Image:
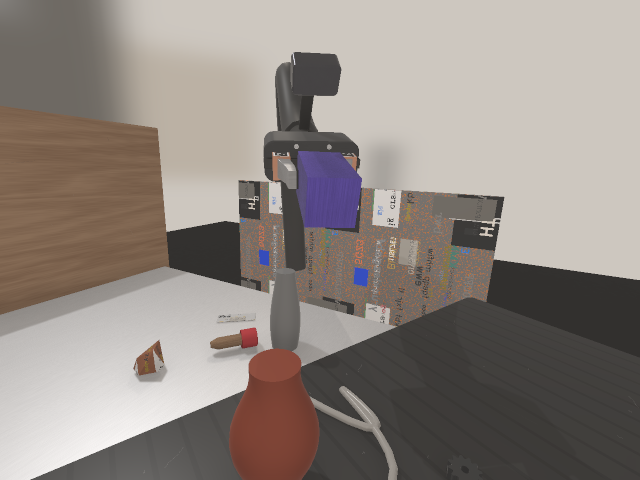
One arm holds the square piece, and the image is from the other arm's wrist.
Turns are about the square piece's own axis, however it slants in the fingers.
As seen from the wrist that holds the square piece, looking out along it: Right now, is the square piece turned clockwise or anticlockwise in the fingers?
anticlockwise
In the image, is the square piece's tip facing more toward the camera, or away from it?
toward
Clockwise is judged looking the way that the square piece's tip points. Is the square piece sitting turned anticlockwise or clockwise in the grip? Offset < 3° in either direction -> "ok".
ok
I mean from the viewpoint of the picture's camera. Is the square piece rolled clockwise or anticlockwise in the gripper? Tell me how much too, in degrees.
clockwise, 2°
